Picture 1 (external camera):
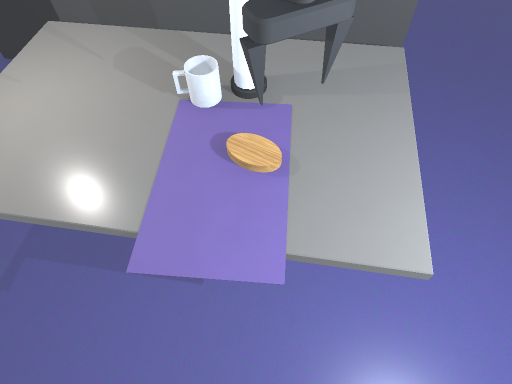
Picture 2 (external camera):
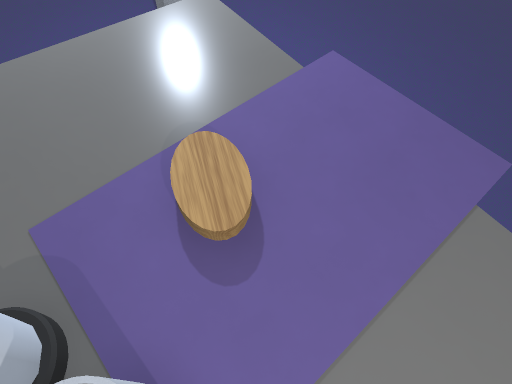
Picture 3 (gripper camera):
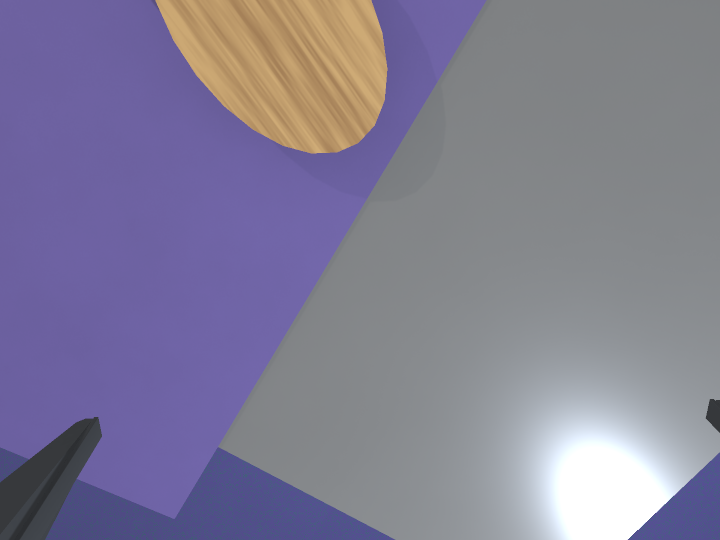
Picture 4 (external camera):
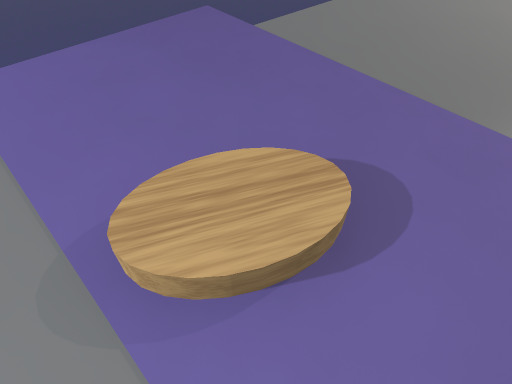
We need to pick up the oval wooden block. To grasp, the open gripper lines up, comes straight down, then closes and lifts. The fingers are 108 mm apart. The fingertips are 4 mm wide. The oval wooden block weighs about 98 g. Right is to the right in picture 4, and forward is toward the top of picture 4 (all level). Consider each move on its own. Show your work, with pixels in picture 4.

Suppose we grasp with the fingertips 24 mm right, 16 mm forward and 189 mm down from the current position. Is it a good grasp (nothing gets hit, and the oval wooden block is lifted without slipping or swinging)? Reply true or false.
Open fingertips: (64, 313) and (174, 149)
Their height above the table: 13 mm
Way in: clear.
The fingers overlap it by 8 mm from their tips.
They meet a corner or a slope.
That's too steep for friction to hold.
Answer: false

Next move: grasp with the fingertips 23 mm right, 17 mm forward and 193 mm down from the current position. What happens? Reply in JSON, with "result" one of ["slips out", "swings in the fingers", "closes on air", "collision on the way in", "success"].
Open fingertips: (65, 316) and (173, 153)
Their height above the table: 9 mm
Way in: clear.
The fingers overlap it by 12 mm from their tips.
They meet a corner or a slope.
That's too steep for friction to hold.
Answer: {"result": "slips out"}
